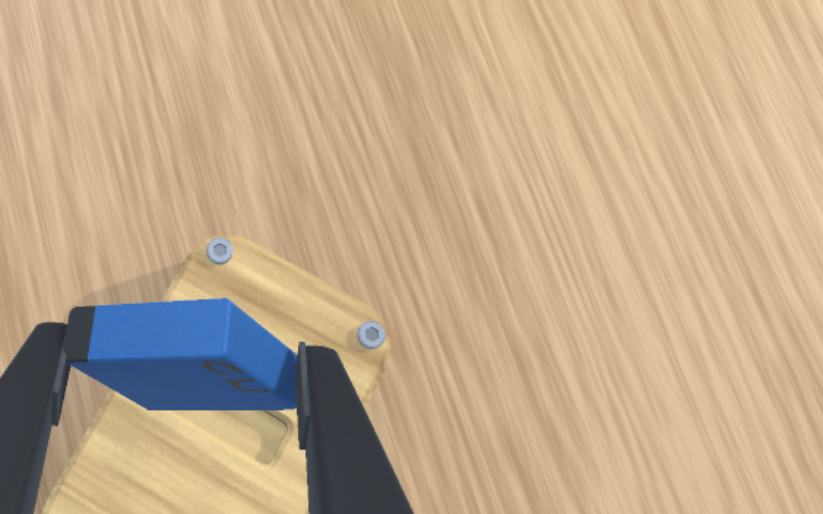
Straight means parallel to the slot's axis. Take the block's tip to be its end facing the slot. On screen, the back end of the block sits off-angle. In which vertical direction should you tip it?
Down
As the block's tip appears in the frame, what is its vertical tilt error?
Tip tilted down
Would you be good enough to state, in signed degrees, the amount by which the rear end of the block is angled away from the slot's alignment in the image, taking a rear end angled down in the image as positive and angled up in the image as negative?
-11°
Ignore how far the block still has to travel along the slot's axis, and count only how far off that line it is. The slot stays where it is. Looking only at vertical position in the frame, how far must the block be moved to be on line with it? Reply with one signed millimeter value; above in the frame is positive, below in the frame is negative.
+0.9 mm
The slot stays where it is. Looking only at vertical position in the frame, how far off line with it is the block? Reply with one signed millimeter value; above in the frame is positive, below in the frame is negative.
-0.9 mm
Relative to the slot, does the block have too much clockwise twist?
No.
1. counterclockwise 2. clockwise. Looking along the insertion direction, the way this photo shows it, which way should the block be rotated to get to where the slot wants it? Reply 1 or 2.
2
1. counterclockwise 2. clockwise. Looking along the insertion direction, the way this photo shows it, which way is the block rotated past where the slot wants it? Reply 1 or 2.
1
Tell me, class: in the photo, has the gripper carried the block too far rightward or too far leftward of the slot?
It has carried it too far leftward.
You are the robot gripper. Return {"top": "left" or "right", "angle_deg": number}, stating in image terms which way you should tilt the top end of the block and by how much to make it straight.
{"top": "right", "angle_deg": 28}
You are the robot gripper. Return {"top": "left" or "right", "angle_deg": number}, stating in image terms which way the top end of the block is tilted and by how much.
{"top": "left", "angle_deg": 28}
